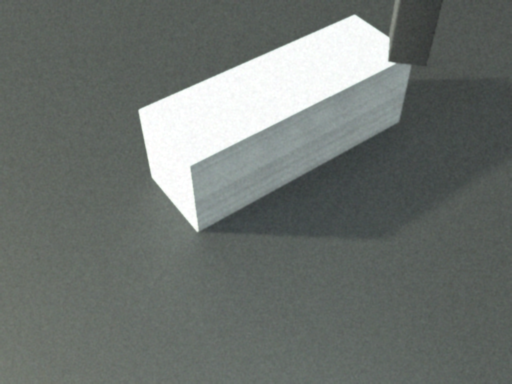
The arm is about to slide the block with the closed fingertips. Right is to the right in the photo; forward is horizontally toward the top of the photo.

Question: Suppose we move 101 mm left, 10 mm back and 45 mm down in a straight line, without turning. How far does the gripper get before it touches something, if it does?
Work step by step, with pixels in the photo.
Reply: Path of the gripper's tip: (407, 49) to (138, 163)
Height above the table: 57 mm to 12 mm
After 51 mm, a finger hits the block at (262, 89).
Answer: About 51 mm
